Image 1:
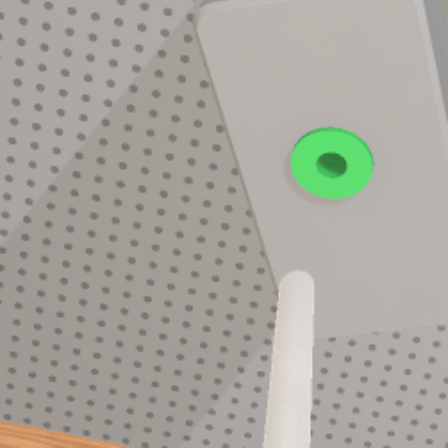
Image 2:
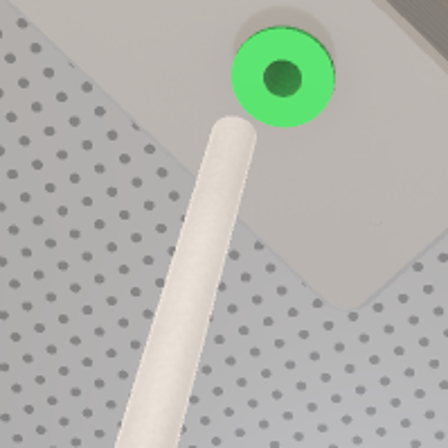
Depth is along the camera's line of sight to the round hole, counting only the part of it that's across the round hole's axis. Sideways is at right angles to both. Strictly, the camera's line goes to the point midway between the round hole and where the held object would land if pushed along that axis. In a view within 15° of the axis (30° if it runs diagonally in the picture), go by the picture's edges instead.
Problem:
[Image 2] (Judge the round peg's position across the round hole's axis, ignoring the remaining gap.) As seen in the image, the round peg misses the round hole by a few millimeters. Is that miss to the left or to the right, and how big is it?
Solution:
To the left, 3.1 mm
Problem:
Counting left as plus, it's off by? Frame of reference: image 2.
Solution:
3.1 mm
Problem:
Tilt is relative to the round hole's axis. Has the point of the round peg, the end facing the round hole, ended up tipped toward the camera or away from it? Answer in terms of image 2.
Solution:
Toward the camera
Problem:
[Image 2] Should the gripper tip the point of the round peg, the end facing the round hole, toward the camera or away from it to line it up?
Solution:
Away from it
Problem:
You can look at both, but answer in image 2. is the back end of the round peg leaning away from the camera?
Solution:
yes
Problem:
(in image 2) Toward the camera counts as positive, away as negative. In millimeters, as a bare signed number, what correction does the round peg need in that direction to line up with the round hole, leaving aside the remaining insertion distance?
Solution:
-3.0
